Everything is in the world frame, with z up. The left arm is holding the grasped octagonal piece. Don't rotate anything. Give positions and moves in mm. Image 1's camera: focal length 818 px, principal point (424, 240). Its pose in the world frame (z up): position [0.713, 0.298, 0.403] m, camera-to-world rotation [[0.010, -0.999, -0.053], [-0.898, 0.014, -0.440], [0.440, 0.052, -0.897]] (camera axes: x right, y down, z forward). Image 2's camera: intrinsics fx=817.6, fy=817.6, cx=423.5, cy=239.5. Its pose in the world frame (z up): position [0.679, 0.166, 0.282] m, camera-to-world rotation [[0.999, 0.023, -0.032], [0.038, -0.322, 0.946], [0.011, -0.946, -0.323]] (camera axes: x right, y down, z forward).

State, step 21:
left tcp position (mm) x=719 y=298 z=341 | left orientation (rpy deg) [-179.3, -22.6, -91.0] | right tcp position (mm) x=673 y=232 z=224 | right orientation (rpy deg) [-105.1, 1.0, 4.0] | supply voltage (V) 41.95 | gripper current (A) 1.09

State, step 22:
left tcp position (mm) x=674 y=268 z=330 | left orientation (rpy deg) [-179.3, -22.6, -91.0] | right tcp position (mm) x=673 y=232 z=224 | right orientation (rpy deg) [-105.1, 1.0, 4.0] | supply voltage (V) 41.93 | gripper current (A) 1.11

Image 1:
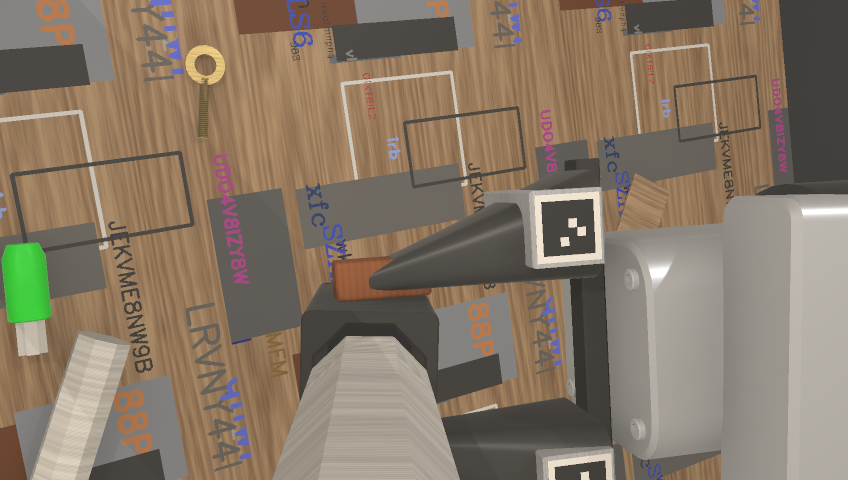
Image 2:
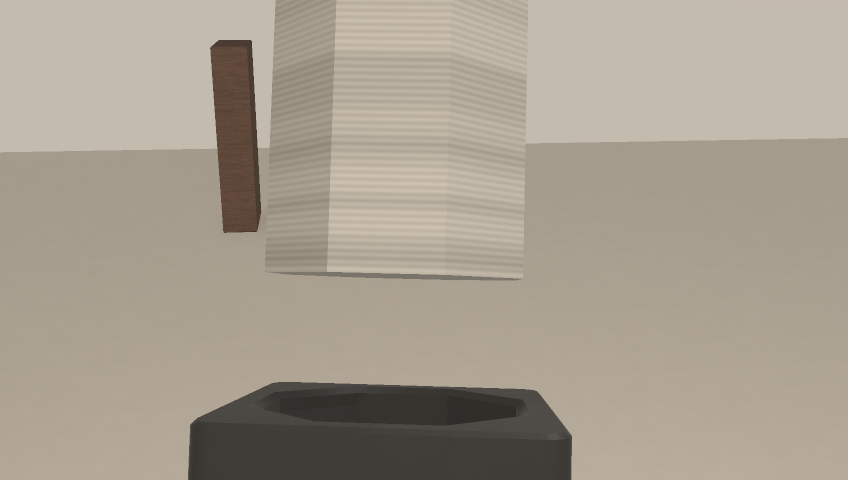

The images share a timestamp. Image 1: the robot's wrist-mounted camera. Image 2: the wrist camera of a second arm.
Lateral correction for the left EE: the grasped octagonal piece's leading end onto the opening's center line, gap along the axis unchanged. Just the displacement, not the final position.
x=0 y=0 z=0
